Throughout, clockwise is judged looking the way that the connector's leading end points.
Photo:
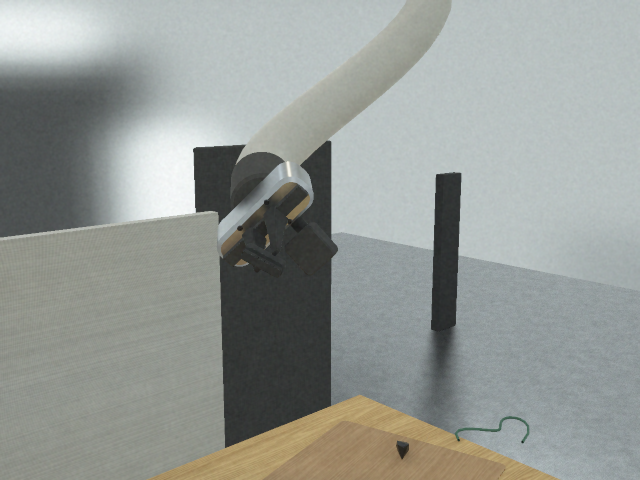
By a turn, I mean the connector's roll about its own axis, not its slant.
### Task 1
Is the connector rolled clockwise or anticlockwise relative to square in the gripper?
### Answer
clockwise
